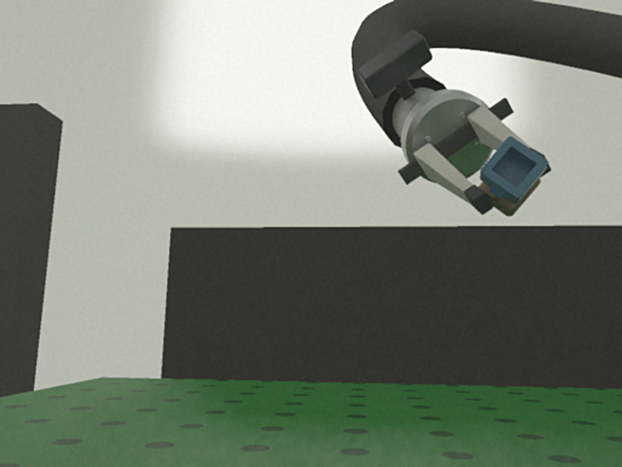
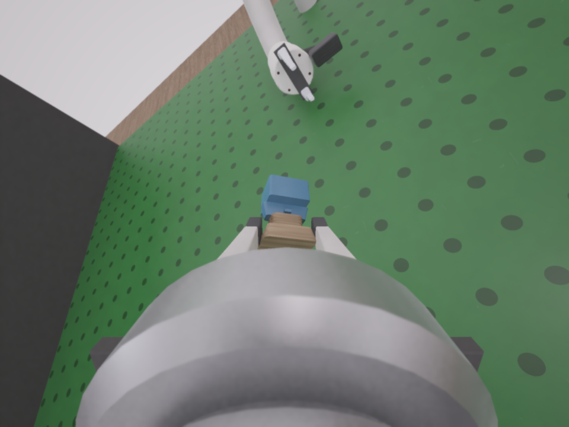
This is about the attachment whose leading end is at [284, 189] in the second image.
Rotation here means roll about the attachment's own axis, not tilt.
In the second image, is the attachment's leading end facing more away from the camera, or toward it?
Away
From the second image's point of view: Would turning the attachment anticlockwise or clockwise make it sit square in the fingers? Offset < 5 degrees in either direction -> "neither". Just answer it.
Anticlockwise
